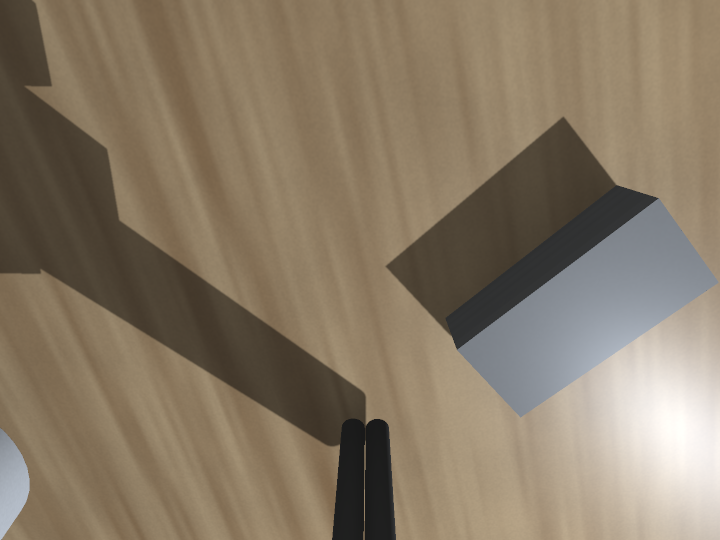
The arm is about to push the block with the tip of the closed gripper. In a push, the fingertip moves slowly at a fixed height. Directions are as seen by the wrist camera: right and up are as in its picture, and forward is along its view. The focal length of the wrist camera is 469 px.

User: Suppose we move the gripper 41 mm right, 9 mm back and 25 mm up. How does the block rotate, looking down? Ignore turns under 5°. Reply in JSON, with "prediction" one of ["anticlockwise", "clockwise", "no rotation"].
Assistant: {"prediction": "anticlockwise"}

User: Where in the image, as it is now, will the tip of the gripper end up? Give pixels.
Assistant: (537, 358)

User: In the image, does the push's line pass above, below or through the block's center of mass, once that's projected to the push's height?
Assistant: Below it

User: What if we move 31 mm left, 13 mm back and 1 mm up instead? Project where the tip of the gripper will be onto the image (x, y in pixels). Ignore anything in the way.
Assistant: (232, 464)

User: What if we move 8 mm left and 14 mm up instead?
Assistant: (333, 391)
